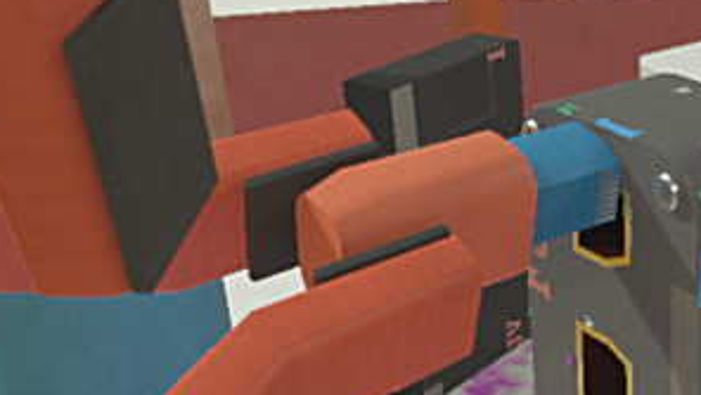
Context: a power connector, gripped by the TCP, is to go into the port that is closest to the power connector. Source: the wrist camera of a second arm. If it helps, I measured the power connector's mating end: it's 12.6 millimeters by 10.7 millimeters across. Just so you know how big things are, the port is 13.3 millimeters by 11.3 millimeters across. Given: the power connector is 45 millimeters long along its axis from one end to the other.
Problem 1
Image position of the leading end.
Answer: [596, 175]
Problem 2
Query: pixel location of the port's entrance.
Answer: [600, 215]
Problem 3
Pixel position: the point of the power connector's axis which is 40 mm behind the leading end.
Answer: [352, 249]
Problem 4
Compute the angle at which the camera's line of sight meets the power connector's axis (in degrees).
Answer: 54.4°
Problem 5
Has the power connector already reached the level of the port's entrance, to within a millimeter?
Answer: Yes
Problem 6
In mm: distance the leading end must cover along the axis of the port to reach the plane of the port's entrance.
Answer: 0.1 mm
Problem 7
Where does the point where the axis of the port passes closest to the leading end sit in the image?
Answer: [599, 216]
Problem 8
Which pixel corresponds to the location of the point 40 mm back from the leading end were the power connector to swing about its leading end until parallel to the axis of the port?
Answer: [352, 249]
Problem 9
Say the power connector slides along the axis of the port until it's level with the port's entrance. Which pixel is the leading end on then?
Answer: [597, 175]
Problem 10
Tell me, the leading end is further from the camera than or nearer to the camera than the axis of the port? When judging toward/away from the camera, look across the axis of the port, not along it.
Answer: Nearer
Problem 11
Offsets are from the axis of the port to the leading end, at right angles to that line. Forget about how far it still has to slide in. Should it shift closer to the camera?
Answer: No
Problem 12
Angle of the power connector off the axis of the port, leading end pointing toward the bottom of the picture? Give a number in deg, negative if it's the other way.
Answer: 0.0
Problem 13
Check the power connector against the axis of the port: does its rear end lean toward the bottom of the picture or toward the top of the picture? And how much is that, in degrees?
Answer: 0.0°
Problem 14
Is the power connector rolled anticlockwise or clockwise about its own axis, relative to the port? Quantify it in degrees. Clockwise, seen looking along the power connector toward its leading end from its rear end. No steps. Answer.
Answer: Clockwise, 10.5°
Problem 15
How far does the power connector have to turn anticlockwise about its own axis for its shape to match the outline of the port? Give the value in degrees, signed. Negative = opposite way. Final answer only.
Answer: 10.5
